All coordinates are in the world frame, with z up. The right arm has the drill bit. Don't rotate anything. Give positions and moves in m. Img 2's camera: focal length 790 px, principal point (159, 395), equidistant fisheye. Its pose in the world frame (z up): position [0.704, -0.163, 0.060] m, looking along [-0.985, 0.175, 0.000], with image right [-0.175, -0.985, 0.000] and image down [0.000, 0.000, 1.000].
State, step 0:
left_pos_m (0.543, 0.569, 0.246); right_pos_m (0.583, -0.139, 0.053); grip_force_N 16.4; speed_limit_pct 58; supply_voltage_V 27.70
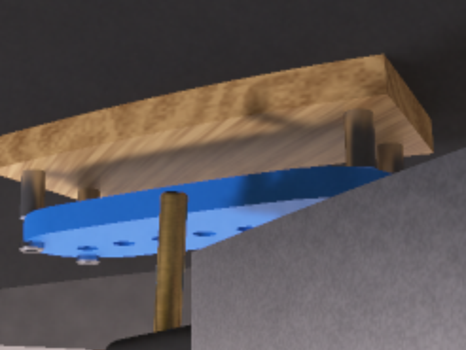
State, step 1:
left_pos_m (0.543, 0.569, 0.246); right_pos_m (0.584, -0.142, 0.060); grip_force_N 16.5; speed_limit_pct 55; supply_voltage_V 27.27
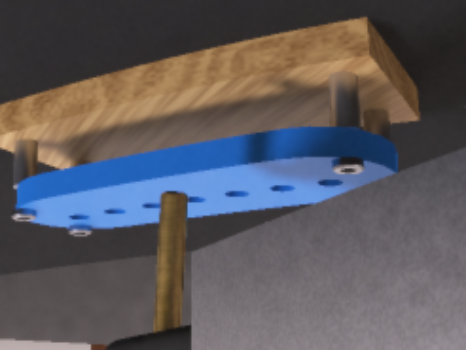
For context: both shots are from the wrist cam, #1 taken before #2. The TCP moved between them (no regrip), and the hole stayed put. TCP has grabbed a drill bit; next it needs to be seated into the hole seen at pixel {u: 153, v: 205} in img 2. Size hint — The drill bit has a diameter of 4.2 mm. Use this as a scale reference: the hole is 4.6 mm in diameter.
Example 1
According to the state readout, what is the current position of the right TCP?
(0.584, -0.142, 0.060)
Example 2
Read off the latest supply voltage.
27.27 V
